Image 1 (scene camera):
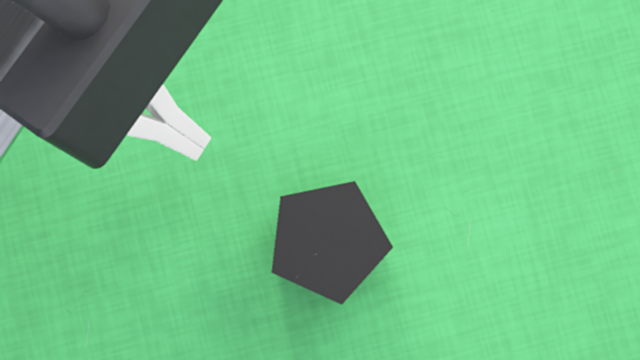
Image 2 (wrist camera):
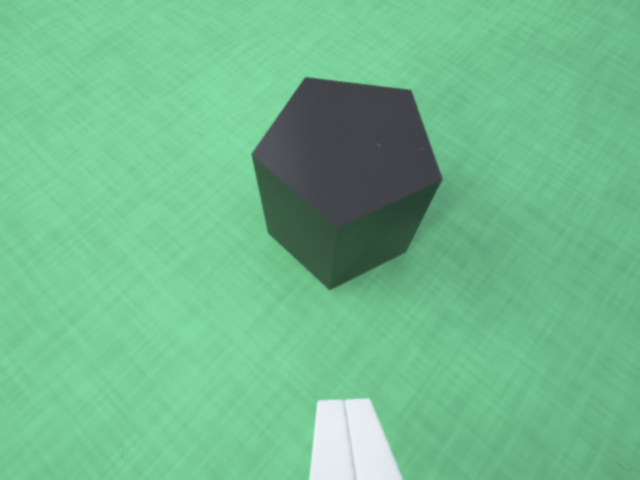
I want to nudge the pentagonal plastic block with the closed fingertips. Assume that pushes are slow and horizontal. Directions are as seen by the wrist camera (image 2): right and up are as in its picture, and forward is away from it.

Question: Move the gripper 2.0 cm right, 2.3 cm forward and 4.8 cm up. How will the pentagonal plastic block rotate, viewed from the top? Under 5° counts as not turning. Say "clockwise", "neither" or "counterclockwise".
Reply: counterclockwise
